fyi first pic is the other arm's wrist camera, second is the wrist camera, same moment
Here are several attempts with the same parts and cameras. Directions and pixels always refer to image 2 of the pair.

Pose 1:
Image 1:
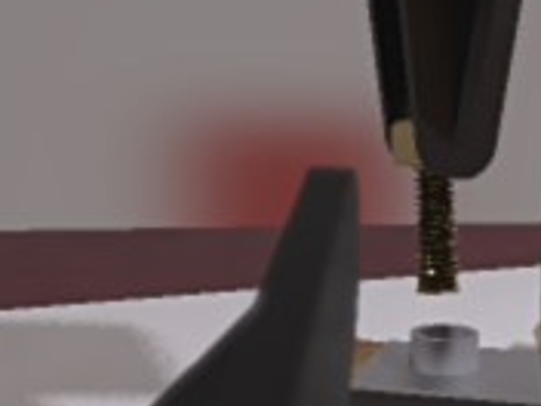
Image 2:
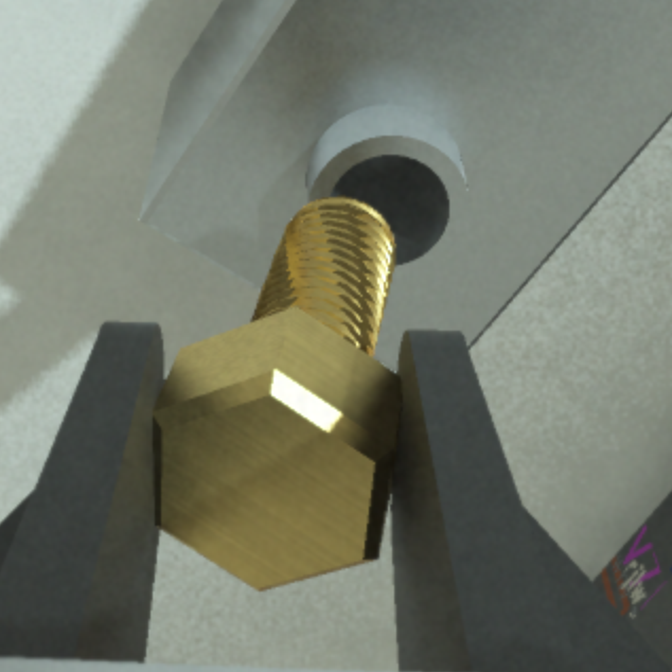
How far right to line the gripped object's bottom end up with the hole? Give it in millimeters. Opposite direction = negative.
4.4
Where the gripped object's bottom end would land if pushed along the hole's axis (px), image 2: (337, 209)
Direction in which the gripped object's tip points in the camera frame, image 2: [0.20, -0.55, 0.81]

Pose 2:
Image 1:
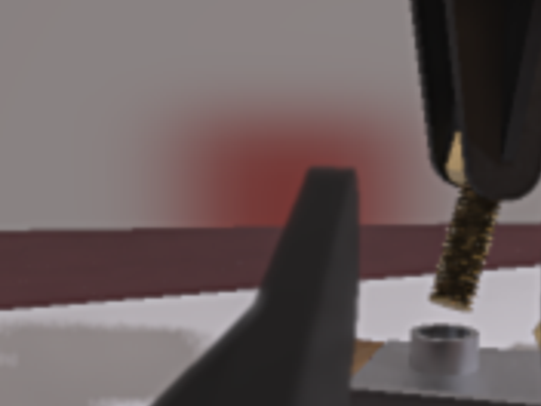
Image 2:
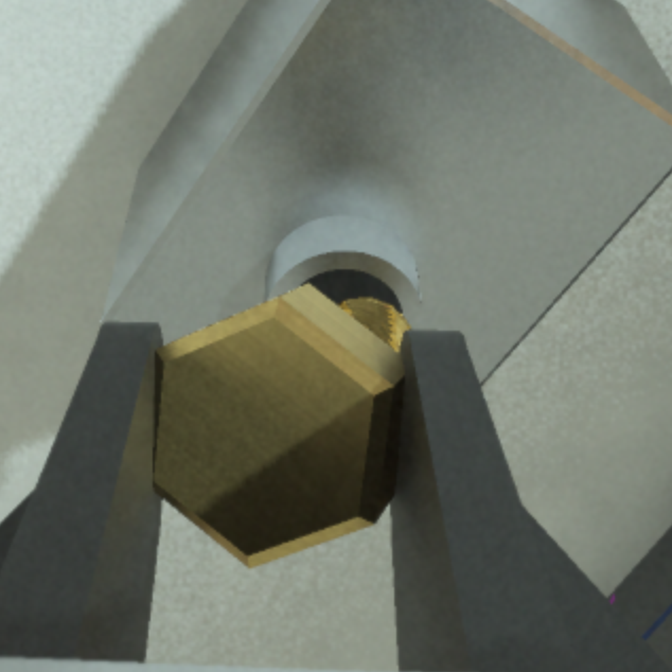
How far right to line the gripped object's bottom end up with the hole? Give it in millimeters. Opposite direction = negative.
-1.8
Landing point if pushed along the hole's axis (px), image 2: (362, 319)
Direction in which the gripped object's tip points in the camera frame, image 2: [0.28, -0.20, 0.94]

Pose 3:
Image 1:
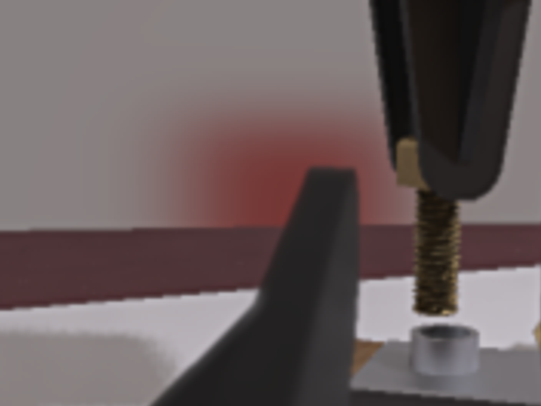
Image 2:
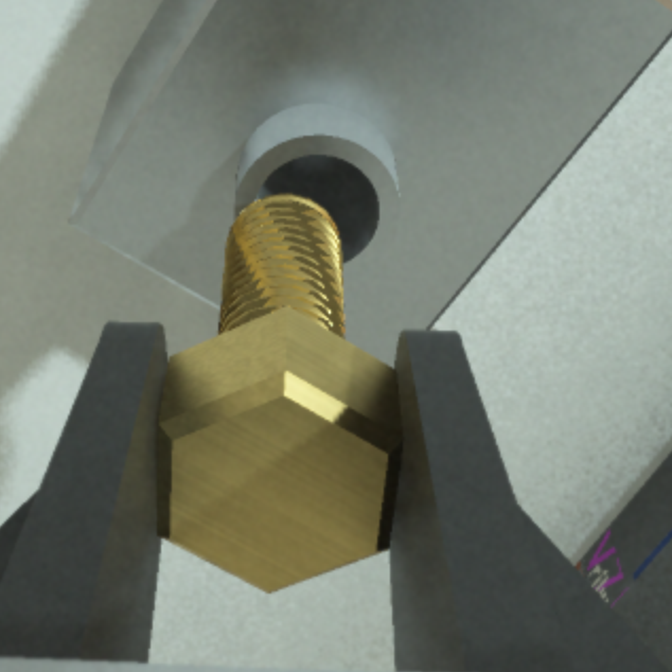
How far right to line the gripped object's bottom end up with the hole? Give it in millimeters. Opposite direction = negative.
2.8
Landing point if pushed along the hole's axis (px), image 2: (284, 224)
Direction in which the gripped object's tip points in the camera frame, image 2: [0.05, -0.56, 0.83]

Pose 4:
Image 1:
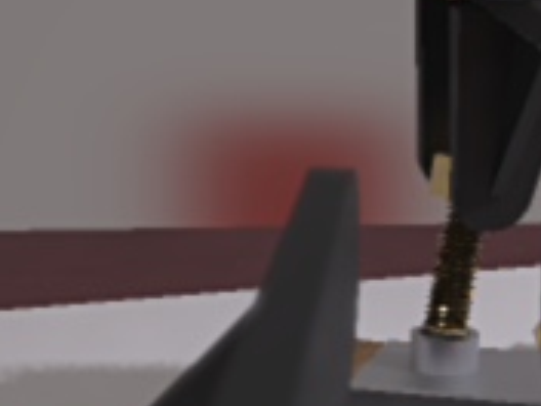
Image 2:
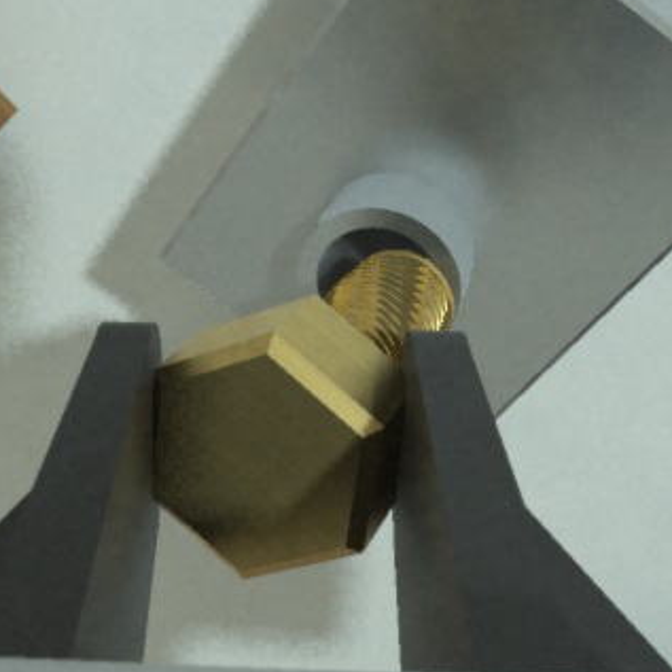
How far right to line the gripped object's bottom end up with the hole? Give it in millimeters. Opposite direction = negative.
-2.4
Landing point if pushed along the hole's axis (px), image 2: (402, 297)
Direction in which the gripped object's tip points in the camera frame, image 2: [0.37, -0.36, 0.85]
